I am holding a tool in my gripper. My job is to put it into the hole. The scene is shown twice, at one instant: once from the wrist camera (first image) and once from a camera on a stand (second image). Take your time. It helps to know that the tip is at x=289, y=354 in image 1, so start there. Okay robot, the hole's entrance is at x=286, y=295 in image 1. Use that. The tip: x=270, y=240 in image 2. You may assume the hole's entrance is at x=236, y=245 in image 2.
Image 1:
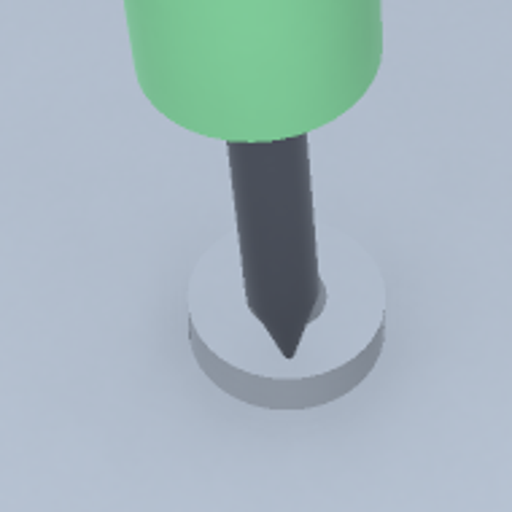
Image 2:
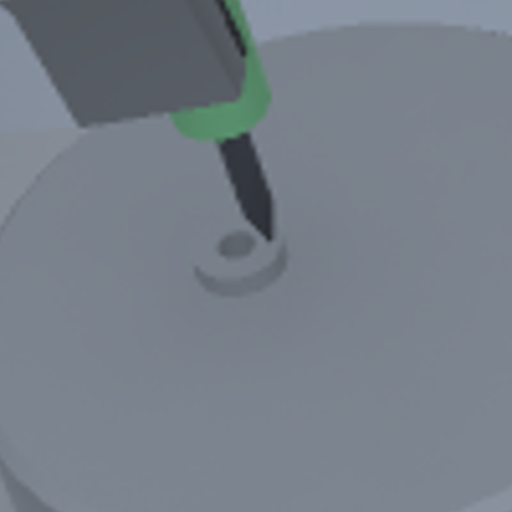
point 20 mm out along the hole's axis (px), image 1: x=286, y=89
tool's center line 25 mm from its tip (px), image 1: x=261, y=84
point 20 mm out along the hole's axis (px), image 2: x=204, y=140
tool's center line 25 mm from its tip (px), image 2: x=225, y=117
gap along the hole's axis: 0 mm
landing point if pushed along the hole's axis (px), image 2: x=270, y=241
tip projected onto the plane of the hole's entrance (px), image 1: x=289, y=356
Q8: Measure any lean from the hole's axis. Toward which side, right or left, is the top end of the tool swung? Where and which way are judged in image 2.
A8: left
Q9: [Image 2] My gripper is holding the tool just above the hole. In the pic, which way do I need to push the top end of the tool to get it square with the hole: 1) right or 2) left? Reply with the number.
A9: 1
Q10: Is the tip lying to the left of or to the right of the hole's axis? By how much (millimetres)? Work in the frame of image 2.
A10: right, 5 mm
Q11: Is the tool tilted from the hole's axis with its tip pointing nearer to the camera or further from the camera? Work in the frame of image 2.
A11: further
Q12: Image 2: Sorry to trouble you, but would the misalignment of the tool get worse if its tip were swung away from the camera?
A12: Yes
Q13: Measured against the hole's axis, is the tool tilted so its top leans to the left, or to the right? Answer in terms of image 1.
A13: left
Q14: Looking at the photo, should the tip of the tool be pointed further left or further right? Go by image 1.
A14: It should be pointed further left.
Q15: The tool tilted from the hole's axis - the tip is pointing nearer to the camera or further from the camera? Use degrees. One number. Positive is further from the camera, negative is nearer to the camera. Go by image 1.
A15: -1
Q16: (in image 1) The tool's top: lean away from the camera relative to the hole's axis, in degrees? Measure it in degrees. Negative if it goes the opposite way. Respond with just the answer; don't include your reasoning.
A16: 1
